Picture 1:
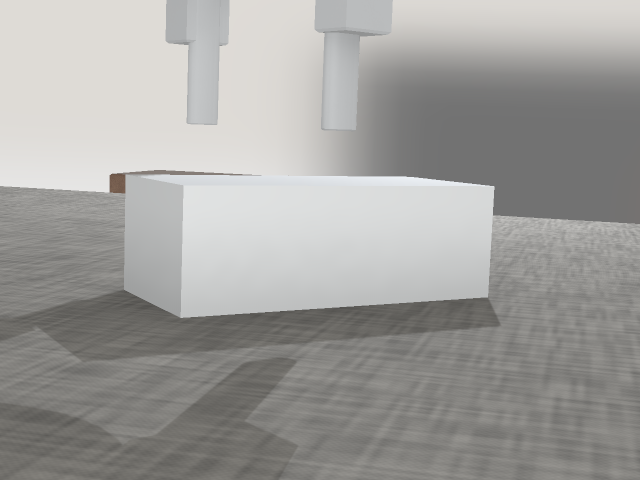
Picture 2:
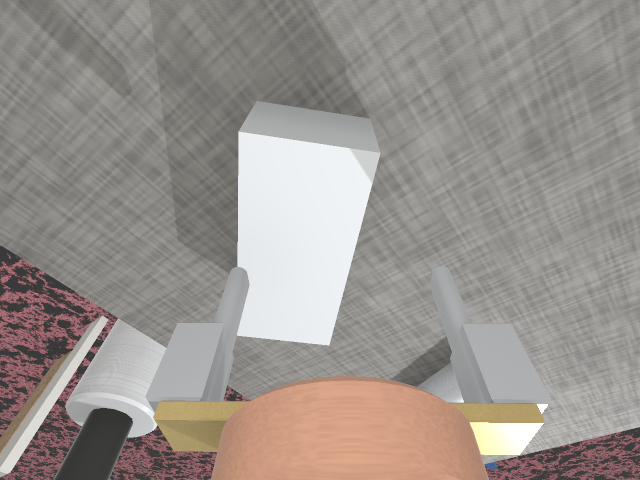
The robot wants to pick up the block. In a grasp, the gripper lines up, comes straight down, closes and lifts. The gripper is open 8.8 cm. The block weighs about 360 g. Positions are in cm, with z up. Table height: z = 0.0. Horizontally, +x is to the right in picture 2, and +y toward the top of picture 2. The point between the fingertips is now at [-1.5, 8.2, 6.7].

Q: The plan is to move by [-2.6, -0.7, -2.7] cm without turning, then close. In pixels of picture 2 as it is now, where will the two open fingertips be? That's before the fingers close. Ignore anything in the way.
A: [213, 254] and [370, 253]

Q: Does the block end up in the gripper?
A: Yes

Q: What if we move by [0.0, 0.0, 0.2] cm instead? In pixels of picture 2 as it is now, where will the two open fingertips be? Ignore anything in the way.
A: [248, 281] and [432, 280]
